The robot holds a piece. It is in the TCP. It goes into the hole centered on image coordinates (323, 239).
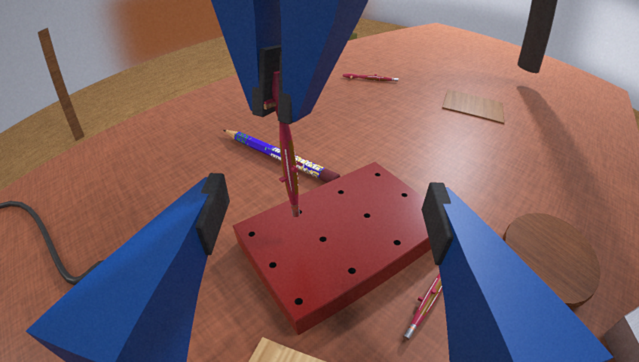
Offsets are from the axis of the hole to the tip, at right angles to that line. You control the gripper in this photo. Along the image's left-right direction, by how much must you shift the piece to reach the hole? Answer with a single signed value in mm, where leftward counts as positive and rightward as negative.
-13.9 mm
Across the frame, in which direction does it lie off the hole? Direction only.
left
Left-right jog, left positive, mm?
-13.9 mm
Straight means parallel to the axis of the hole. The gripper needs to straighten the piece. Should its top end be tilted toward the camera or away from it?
toward
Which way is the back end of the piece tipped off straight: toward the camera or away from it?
The back end is tipped away from the camera.
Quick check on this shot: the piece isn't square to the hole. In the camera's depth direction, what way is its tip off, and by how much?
Toward the camera, 4°
